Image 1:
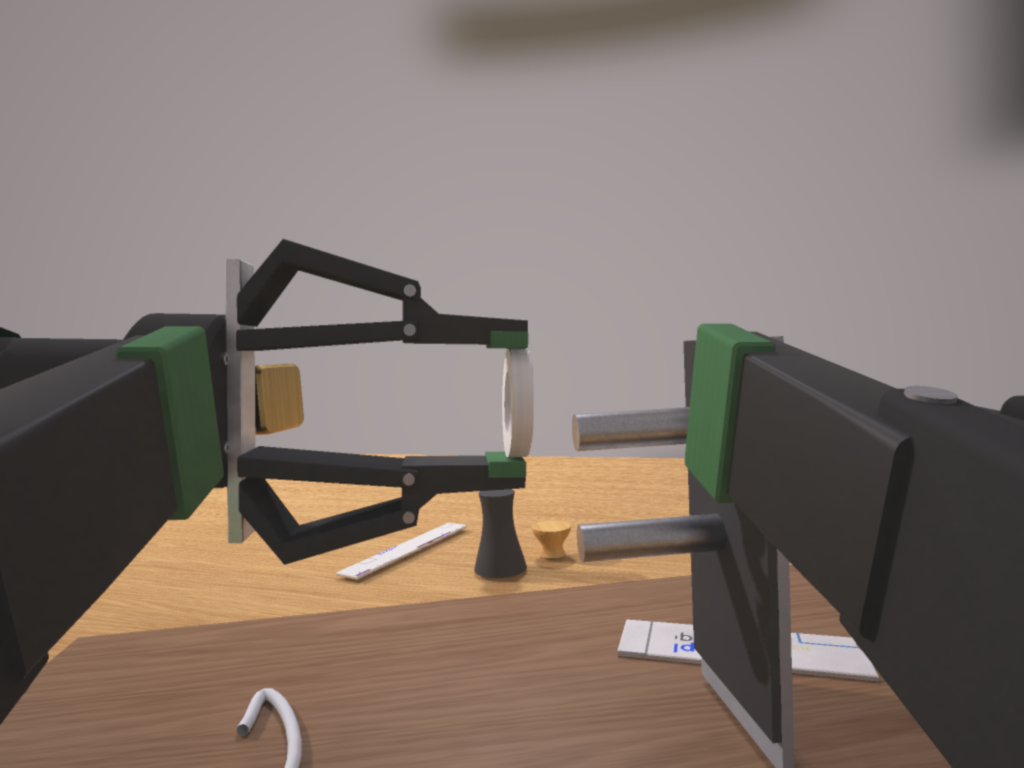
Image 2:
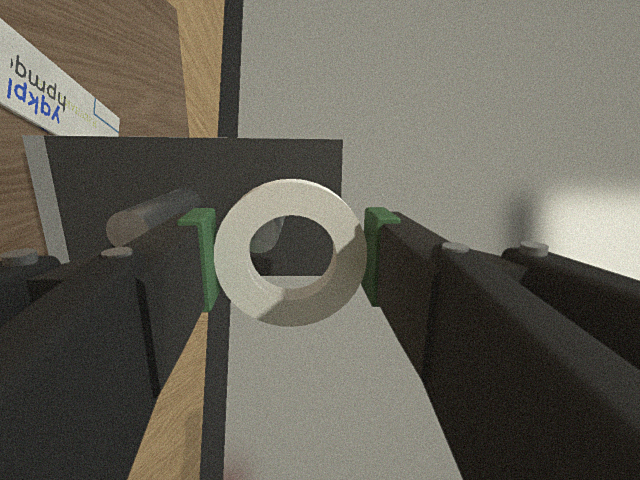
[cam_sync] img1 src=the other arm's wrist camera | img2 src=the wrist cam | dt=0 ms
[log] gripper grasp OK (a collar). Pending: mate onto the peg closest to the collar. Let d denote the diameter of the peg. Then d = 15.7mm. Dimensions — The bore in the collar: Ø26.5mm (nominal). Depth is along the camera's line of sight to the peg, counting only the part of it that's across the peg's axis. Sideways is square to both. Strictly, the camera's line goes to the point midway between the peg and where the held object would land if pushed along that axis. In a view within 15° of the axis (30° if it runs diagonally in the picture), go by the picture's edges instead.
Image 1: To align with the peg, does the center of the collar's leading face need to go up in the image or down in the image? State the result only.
Down
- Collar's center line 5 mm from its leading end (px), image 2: (291, 255)
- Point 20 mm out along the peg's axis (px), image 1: (528, 435)
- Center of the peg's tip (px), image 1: (575, 432)
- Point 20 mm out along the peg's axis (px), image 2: (248, 249)
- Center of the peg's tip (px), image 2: (257, 233)
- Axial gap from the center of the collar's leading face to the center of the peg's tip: 2.00 cm
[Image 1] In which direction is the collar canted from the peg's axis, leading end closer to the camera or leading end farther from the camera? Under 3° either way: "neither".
neither
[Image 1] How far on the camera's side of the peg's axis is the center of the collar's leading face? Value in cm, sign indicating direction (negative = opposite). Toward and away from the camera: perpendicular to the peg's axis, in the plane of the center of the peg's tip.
+0.17
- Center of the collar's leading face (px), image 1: (526, 402)
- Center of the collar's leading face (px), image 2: (291, 250)
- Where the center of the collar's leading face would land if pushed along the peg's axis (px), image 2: (294, 233)
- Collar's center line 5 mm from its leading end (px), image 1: (514, 402)
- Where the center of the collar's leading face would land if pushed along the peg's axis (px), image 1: (574, 400)
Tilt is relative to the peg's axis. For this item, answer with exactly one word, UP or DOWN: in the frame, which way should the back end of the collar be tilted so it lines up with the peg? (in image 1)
DOWN
